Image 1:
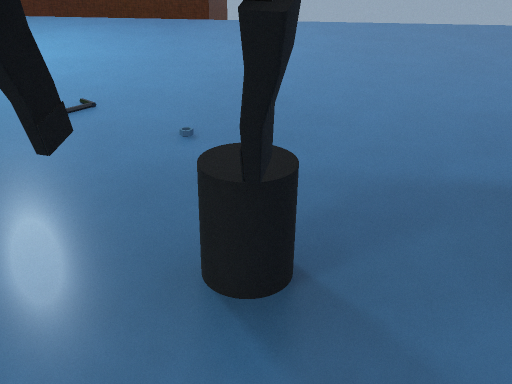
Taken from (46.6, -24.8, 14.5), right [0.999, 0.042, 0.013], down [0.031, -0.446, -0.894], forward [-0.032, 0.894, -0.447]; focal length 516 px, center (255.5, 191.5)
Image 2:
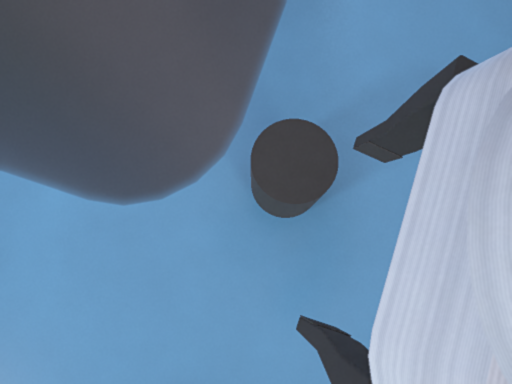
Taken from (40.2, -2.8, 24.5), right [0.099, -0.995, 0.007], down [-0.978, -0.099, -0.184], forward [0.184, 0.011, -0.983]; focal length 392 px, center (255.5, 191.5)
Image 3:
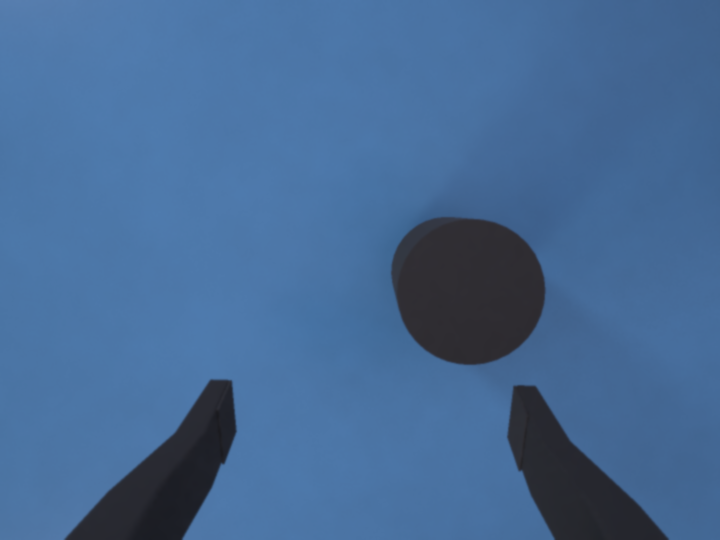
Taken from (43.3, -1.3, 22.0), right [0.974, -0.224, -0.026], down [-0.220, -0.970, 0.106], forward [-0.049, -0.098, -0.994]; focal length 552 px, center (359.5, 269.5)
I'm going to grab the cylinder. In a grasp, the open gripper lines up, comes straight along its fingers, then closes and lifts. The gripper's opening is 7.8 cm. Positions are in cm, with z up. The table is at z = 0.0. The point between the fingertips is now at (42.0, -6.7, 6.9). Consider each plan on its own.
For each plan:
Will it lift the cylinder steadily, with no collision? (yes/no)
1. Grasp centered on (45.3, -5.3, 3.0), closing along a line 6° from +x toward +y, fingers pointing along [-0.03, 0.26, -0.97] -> yes
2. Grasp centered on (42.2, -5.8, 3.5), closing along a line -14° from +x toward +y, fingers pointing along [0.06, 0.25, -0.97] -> no
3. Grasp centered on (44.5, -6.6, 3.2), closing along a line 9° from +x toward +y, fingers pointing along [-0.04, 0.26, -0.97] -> no
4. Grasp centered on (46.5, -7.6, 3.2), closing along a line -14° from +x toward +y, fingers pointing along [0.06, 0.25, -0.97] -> no
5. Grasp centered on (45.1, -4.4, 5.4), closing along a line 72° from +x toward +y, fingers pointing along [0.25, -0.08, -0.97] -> yes
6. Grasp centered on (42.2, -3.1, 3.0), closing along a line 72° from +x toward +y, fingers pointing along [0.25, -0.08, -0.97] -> no
